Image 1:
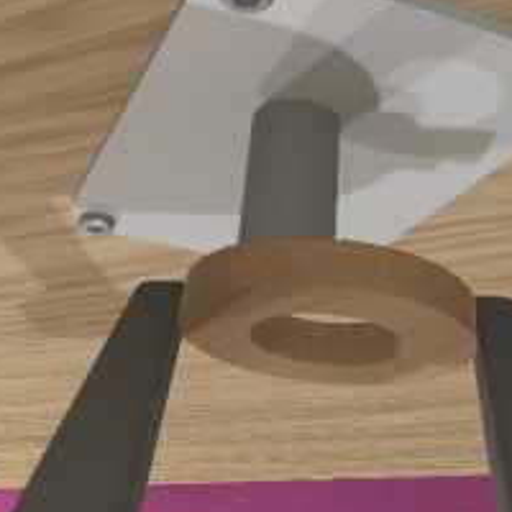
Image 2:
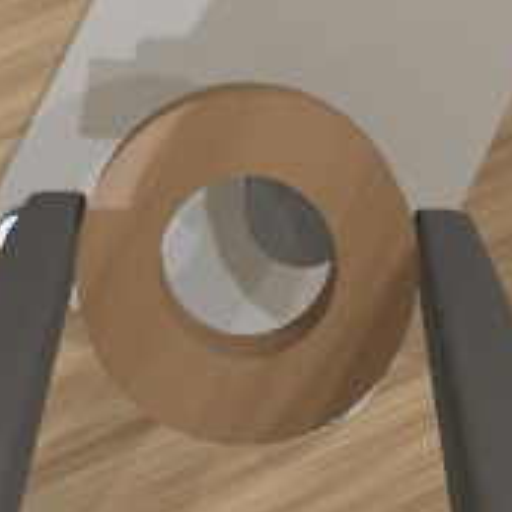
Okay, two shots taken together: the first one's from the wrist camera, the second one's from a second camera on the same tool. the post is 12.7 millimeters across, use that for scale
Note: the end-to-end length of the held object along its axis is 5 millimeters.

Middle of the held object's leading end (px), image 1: (329, 297)
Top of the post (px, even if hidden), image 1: (283, 284)
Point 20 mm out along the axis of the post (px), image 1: (268, 472)
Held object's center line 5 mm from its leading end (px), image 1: (326, 341)
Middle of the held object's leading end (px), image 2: (247, 246)
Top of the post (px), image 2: (302, 207)
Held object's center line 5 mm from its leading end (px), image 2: (248, 267)
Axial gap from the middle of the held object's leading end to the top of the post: 2 mm
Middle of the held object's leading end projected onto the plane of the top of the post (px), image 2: (247, 238)
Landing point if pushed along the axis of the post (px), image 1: (330, 276)
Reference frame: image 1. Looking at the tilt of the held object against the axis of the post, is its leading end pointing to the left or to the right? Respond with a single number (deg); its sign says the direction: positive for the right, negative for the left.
2
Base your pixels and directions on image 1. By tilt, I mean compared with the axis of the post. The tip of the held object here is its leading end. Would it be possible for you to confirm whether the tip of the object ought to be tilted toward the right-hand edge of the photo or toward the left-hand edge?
It ought to be tilted toward the left-hand edge.
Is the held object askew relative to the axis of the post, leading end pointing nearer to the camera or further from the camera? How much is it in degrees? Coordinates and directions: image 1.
Further, 1°
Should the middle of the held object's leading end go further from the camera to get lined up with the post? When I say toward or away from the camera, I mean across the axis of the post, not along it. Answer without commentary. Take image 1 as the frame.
Yes
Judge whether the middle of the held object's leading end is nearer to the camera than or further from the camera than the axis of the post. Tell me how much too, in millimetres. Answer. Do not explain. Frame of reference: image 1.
Nearer, 4 mm
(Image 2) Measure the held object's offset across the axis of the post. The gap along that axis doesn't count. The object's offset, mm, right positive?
-6 mm
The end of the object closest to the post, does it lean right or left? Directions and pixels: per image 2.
It leans left.
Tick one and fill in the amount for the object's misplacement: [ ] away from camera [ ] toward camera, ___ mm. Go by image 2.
Away from camera, 3 mm
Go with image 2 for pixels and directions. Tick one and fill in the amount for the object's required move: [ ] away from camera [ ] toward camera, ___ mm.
Toward camera, 3 mm
